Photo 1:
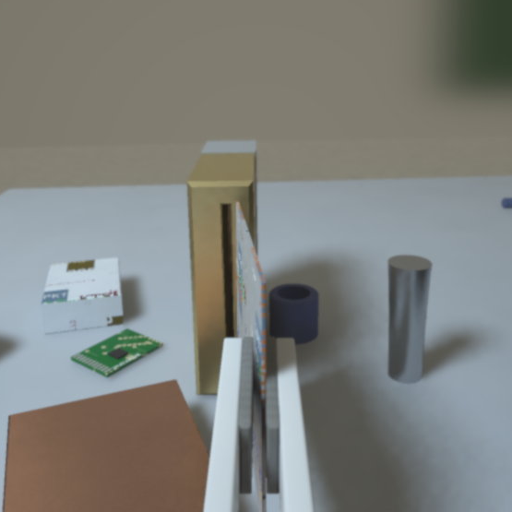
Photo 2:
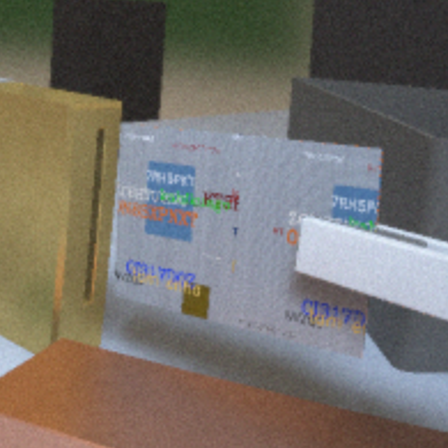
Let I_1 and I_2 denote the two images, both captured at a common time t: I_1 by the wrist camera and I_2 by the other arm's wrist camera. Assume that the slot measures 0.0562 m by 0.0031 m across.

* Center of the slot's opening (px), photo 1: [228, 281]
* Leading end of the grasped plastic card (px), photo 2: [118, 210]

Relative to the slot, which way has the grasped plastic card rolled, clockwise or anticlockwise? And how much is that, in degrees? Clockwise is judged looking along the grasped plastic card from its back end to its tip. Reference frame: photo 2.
Clockwise, 1°
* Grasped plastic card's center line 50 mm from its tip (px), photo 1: [249, 338]
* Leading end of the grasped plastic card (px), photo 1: [238, 278]

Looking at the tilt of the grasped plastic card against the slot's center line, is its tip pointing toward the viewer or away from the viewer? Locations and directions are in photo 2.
Toward
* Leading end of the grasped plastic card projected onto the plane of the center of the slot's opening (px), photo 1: [238, 271]
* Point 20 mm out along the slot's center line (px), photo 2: [141, 233]
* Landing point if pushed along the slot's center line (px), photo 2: [105, 206]

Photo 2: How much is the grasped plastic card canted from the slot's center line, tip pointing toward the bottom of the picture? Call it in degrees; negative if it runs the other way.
6

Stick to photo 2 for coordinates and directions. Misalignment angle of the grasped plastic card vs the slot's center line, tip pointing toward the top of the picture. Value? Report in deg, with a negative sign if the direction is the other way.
-6
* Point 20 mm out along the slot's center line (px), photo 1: [225, 305]
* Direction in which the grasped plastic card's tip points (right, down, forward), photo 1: [-0.10, -0.14, 0.98]
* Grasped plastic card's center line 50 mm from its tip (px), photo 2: [256, 235]
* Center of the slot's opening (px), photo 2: [95, 218]
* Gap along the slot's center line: 5.9 mm

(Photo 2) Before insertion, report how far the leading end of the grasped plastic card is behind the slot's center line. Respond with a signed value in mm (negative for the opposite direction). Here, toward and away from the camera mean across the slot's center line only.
2.4

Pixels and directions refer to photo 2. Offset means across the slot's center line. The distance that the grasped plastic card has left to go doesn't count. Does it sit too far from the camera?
Yes.
